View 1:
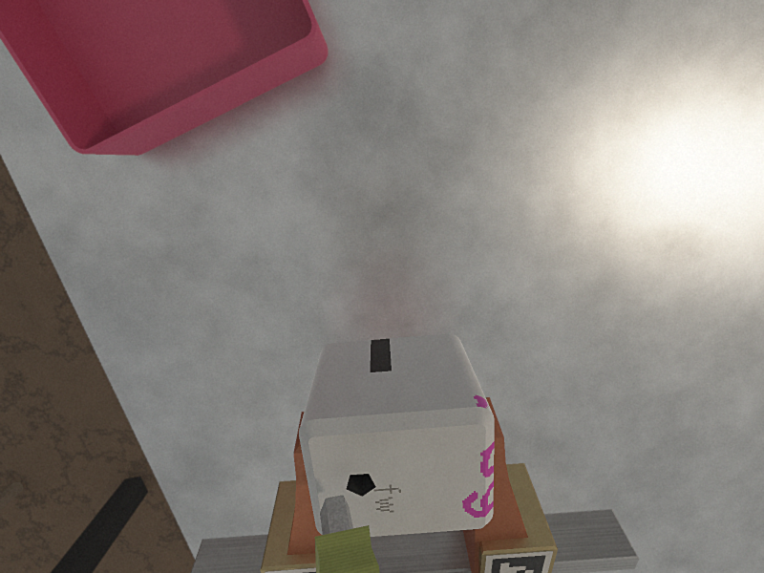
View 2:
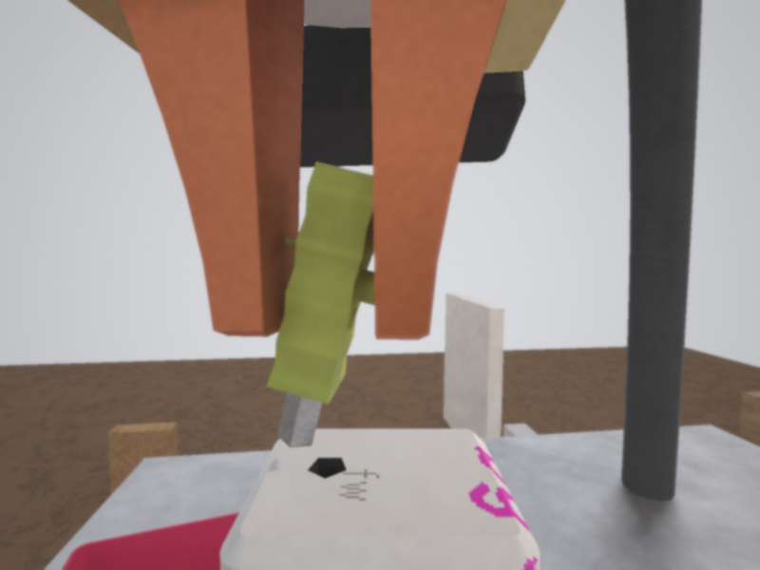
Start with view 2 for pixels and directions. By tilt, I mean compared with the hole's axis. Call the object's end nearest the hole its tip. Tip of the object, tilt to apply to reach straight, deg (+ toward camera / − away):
5°
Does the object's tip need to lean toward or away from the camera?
It needs to lean toward the camera.
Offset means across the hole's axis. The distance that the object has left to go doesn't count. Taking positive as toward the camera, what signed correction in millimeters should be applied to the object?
+0.8 mm
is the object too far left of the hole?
yes
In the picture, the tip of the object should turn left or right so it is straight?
right
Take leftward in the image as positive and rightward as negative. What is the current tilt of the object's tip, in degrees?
13°
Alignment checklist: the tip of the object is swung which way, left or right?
left
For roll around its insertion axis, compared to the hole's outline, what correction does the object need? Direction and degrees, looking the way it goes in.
Counterclockwise 6°
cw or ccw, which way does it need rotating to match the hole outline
ccw
